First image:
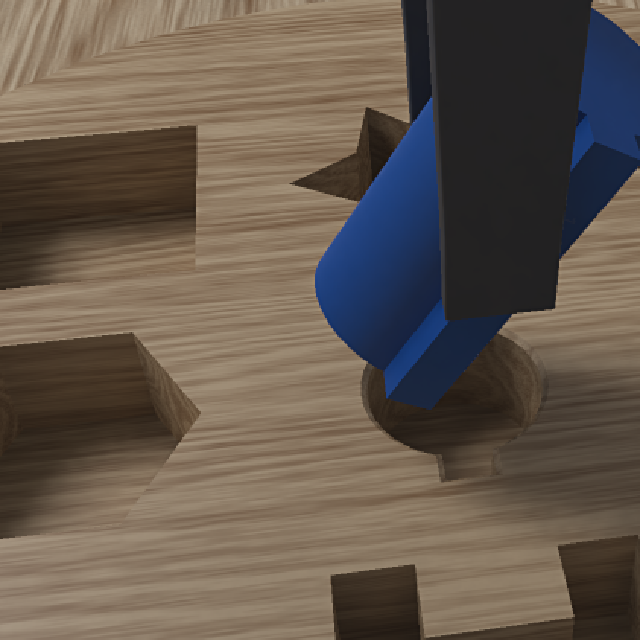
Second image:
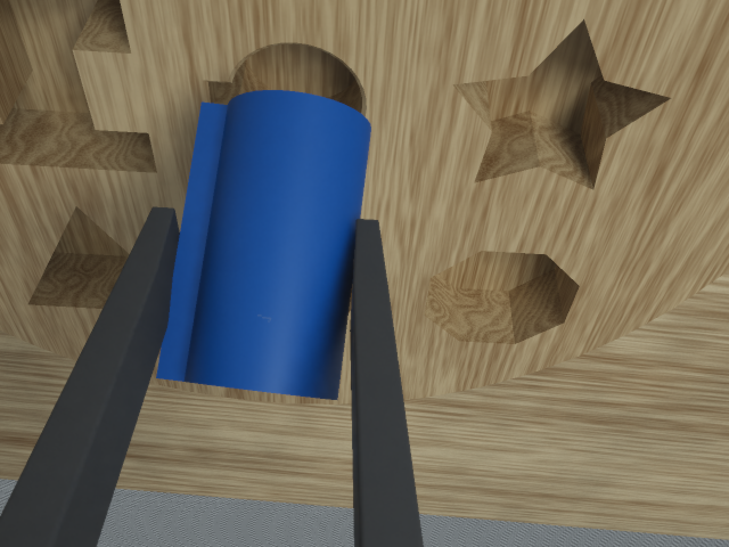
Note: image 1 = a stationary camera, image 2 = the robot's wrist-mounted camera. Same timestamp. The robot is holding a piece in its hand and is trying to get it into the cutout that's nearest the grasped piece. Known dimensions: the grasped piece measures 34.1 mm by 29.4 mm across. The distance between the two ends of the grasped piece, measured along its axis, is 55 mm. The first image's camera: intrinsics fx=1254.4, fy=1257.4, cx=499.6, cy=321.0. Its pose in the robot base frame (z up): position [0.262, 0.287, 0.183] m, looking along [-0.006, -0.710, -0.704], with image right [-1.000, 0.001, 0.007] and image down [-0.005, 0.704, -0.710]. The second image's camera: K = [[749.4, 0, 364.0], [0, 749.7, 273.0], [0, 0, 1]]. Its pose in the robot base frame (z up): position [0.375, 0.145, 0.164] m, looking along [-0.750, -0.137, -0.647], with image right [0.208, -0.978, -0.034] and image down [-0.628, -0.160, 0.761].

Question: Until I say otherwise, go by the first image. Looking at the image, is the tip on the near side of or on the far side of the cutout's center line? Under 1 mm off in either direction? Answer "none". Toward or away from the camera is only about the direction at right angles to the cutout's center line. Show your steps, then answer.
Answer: The first image: tip at (397, 309), cutout at (454, 383)
The second image: tip at (299, 120), cutout at (296, 104)
Let g be the gap along the axis, d the offset away from the first image's camera, and s the offset to the right in the first image
s ≈ -8.9 mm
In the first image it looks 12.1 mm out along the axis: 0.68 g + 0.74 d + 0.02 s = 12.1
In the second image it looks 1.2 mm across the axis (right is positive): 1.0 d + 0.06 s = 1.2
Solving: g = 16.2 mm, d = 1.7 mm
Final answer: far side
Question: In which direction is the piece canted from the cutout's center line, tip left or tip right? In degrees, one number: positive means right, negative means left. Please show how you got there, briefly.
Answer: Tip at (397, 309)
50 mm back along its center line: (570, 83)
If it were straight, that would be at (378, 39)
The difference has a component of 191.3 px right
At about 7.37 px/mm, that's 191.3 / 7.37 = 26.0 mm
Its tail end leans asin(26.0 / 50) = 31° that way, so its tip points left
Final answer: -31
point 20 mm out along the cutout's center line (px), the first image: (452, 298)
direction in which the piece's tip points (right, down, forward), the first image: [-0.53, 0.62, 0.59]
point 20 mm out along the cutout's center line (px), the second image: (287, 163)
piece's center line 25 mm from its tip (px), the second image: (282, 239)
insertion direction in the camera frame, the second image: [0.03, -0.76, 0.65]
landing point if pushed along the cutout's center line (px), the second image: (306, 72)
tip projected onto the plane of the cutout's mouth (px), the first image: (402, 379)
